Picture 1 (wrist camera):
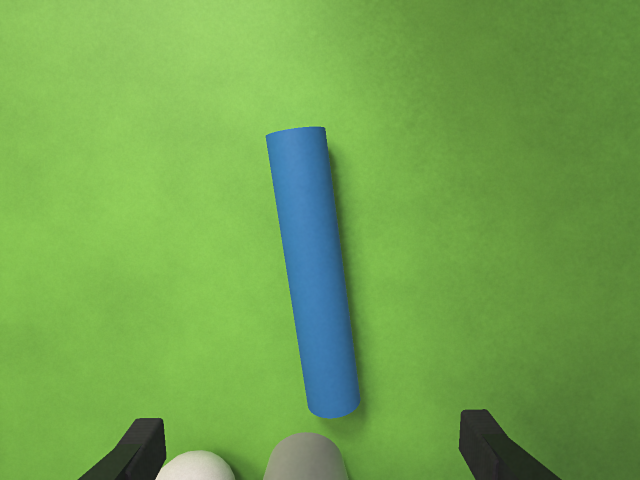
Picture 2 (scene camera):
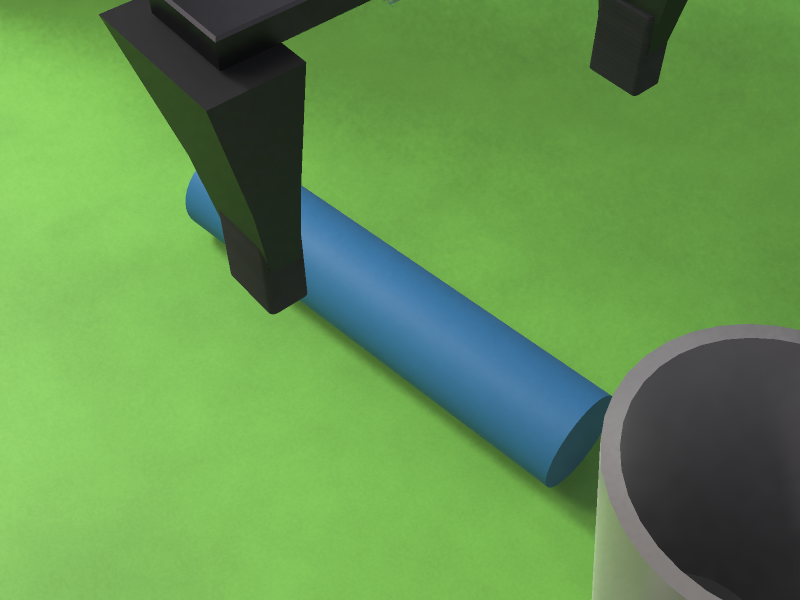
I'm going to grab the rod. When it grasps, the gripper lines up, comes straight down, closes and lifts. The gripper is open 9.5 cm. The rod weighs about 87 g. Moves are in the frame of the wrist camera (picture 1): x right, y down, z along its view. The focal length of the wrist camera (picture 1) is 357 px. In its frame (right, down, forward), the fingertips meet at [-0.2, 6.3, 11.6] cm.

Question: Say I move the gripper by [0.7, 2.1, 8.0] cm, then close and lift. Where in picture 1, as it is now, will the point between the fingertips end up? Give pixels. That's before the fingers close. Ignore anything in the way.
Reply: [329, 393]

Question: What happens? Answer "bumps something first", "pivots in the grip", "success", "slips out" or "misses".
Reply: success

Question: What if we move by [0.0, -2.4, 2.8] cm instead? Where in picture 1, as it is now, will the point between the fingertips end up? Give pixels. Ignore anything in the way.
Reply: [315, 335]

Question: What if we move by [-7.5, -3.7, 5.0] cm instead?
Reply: [152, 295]
